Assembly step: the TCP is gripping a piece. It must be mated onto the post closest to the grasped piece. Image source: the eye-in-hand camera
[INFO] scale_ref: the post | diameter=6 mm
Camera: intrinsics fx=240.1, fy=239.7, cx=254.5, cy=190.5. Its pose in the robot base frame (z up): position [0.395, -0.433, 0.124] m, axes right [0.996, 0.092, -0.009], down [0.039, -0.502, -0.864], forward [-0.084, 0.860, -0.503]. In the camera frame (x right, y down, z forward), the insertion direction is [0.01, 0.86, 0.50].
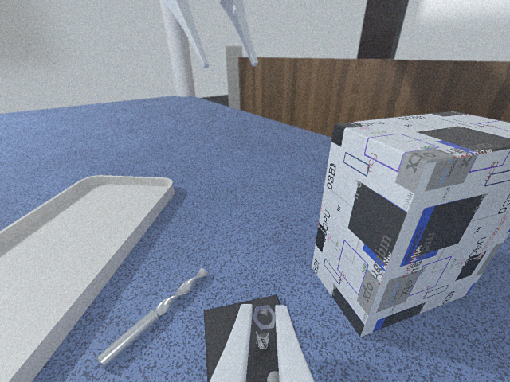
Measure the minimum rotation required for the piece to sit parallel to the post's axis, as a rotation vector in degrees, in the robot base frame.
[-8, -13, 0]
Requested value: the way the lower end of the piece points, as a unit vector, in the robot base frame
[-0.22, 0.13, -0.97]
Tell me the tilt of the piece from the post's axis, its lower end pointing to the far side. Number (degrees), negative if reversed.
8
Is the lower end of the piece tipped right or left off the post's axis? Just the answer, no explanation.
left
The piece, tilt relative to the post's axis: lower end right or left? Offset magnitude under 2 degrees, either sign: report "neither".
left
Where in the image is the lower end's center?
x=262, y=321
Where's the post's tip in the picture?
x=262, y=331
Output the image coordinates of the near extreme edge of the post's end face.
x=262, y=338
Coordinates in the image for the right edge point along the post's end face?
x=268, y=331
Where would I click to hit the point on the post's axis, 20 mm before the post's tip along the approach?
x=262, y=304
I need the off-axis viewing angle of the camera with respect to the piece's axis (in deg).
26
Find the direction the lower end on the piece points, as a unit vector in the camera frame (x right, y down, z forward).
[-0.20, 0.76, 0.62]
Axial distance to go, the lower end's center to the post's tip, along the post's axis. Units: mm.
7 mm
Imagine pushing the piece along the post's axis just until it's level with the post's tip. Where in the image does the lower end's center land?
x=262, y=331
